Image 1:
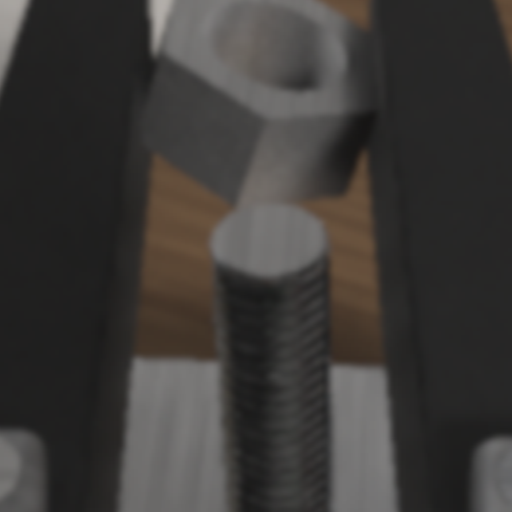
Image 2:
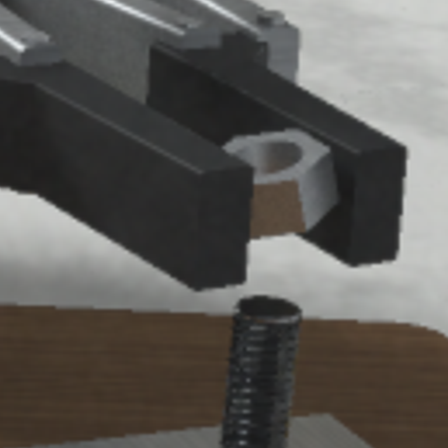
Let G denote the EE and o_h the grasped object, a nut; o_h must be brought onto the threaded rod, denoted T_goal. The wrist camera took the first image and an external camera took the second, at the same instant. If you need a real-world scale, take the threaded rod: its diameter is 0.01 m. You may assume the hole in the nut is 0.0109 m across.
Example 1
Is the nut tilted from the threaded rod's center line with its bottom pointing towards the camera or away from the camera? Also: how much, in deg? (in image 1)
away, 2 degrees

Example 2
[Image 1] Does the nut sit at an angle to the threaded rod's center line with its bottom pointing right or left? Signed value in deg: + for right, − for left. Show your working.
Bottom at [244, 134]
10 mm back along its center line: [280, 28]
If it were straight, that would be at [240, 22]
The difference has a component of 40.6 px right
At about 13.78 px/mm, that's 40.6 / 13.78 = 2.9 mm
Its back end leans asin(2.9 / 10) = 17° that way, so its bottom points left
=> -17

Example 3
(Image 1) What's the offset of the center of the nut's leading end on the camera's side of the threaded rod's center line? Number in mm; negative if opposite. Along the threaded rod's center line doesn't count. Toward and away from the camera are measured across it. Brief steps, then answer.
Image 1: bottom at [244, 134], threaded rod at [269, 238]
Image 2: bottom at [274, 211], threaded rod at [268, 306]
Let g be the gap along the axis, d the offset away from image 1's camera, and s the offset to the right in image 1
s ≈ -1.6 mm
In image 1 it looks 7.8 mm out along the axis: 0.77 g + 0.64 d + 0.01 s = 7.8
In image 2 it looks 13.4 mm out along the axis: 0.94 g - 0.28 d - 0.2 s = 13.4
Solving: g = 12.9 mm, d = -3.3 mm
=> 3.3

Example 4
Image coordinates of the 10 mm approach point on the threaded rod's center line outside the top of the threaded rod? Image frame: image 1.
[266, 138]

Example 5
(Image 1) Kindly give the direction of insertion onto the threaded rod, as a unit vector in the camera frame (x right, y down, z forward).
[0.05, 0.87, 0.49]

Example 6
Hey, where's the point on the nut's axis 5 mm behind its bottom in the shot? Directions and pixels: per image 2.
[269, 180]

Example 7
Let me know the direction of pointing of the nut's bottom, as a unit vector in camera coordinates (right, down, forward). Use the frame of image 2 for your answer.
[0.16, 0.89, 0.42]

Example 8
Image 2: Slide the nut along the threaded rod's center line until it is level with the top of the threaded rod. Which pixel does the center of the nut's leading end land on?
[265, 297]

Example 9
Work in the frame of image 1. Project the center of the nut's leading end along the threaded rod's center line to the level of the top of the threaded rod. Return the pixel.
[250, 266]

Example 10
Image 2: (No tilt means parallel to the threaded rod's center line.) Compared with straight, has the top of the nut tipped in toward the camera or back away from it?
It has tipped 9 degrees in toward the camera.
